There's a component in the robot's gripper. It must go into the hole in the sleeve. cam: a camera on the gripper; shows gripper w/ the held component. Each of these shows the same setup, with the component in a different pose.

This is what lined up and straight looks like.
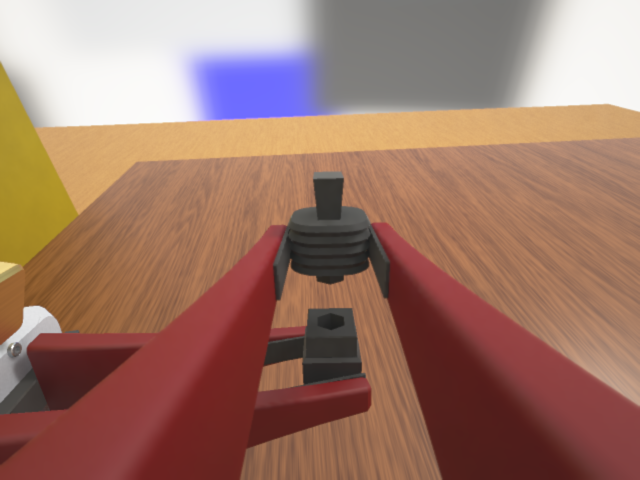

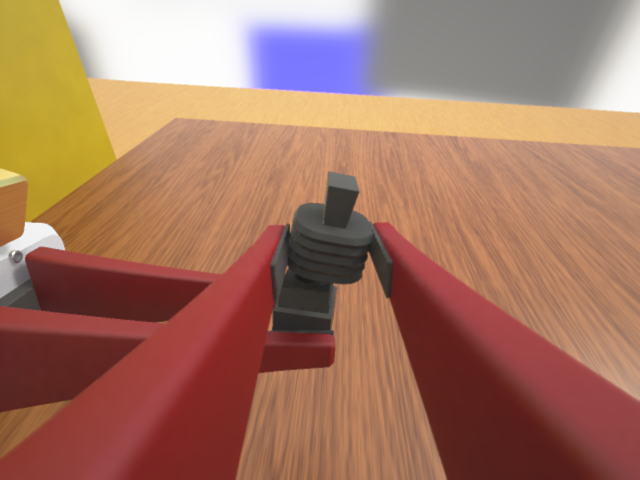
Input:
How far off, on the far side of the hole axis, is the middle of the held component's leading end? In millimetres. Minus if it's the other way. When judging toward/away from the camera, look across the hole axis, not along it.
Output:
-3
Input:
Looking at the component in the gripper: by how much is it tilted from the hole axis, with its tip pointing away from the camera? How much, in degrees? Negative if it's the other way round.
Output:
4.0
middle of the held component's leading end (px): [320, 277]
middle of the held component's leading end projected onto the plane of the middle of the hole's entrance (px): [320, 280]
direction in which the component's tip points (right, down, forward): [-0.19, 0.88, 0.44]
